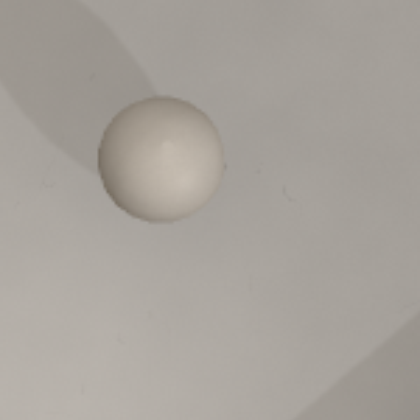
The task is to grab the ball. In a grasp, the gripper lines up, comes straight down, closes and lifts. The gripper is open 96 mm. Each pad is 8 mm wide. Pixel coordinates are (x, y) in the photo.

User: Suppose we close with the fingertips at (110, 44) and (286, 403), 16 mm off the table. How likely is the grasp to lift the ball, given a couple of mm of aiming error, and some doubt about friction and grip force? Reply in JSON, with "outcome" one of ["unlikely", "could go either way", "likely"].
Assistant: {"outcome": "likely"}
